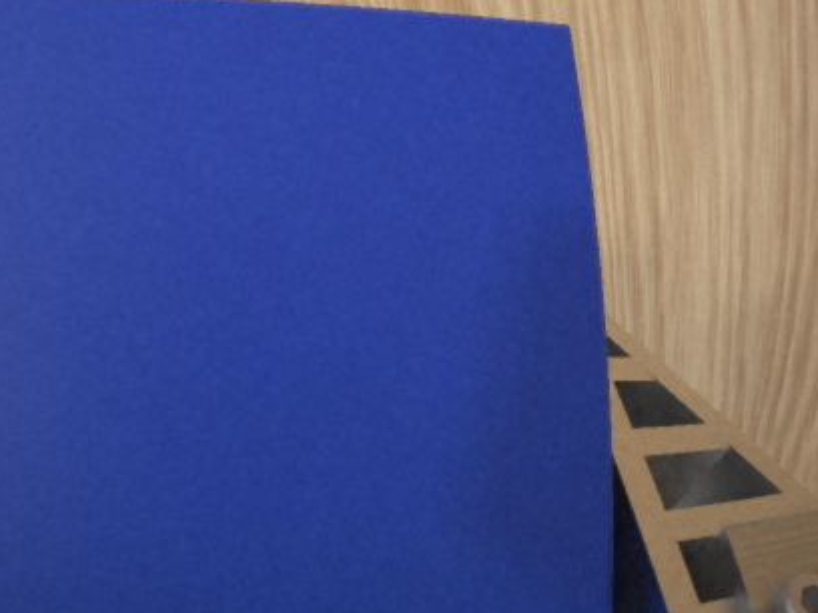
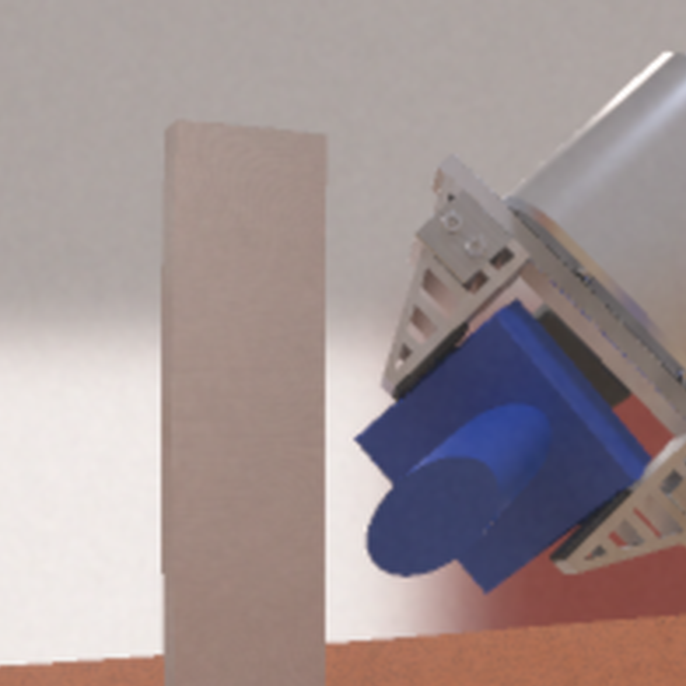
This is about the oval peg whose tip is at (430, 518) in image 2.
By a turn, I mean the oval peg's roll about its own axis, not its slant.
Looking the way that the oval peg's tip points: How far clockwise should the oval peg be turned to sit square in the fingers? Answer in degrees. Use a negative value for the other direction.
+4
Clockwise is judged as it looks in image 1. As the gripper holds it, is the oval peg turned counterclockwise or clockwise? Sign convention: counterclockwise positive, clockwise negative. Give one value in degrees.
+4
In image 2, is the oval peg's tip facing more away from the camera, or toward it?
toward
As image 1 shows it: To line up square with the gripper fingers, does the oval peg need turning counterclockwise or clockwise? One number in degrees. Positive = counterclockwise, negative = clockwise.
-4
